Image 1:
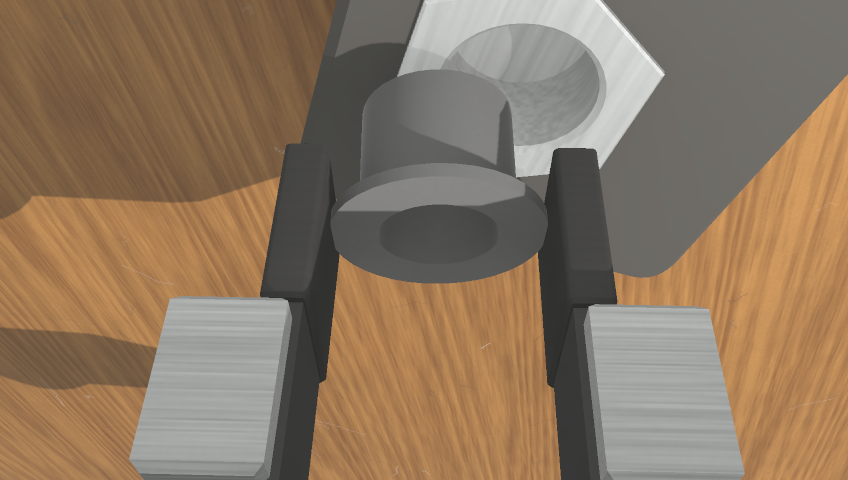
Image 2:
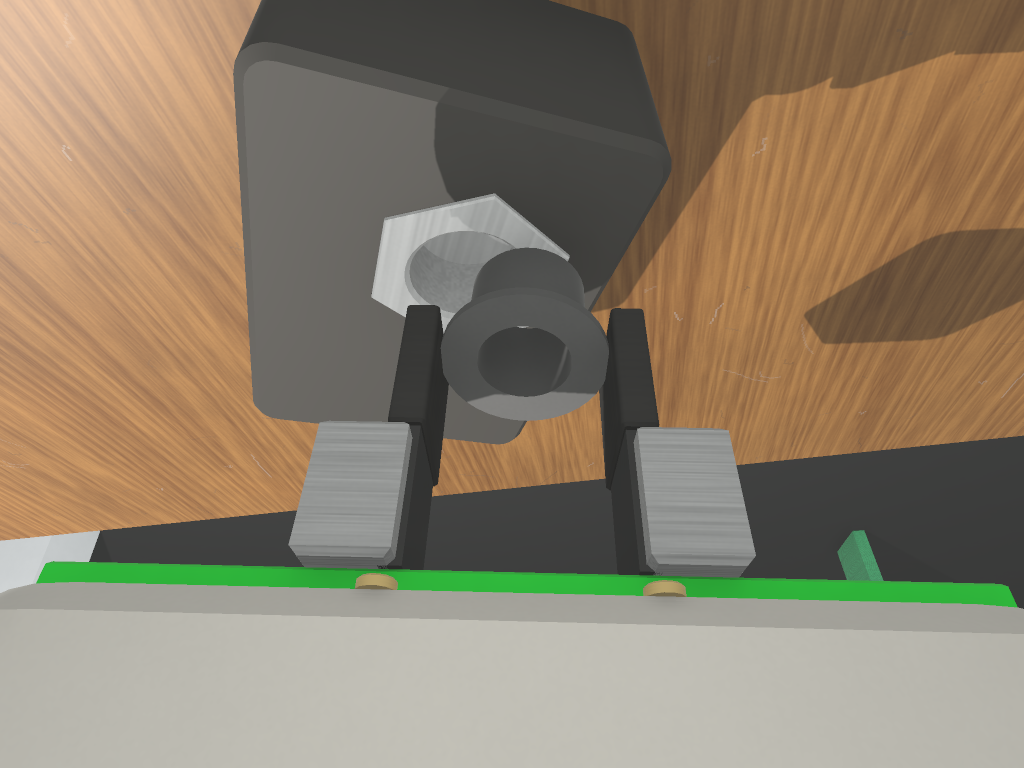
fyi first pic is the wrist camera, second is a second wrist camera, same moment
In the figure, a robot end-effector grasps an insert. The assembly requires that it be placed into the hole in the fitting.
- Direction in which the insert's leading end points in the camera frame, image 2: [0.05, -0.69, 0.72]

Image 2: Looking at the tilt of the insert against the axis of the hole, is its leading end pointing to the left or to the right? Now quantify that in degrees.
5° right

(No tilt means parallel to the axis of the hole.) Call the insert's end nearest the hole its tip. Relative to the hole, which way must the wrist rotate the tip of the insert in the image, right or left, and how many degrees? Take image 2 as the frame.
Left, 5 degrees
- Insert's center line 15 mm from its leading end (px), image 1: (438, 202)
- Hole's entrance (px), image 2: (467, 279)

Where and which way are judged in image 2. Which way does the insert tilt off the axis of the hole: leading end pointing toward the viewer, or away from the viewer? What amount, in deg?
10° away

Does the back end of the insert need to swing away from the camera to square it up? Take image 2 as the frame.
Yes

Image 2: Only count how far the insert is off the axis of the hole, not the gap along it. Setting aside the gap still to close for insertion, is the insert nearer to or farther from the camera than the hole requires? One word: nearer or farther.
nearer

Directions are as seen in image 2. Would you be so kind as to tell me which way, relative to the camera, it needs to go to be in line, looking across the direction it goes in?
Away from the camera
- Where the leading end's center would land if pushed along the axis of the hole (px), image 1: (439, 93)
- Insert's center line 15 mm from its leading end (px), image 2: (525, 343)
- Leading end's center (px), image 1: (437, 118)
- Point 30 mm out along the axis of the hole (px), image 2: (466, 396)
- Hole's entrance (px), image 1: (520, 94)
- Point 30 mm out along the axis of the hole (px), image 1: (516, 242)
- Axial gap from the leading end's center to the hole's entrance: 5.9 mm

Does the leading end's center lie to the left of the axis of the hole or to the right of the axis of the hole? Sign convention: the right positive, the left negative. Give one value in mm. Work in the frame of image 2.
12.6
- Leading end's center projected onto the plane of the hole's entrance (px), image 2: (527, 275)
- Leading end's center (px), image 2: (528, 295)
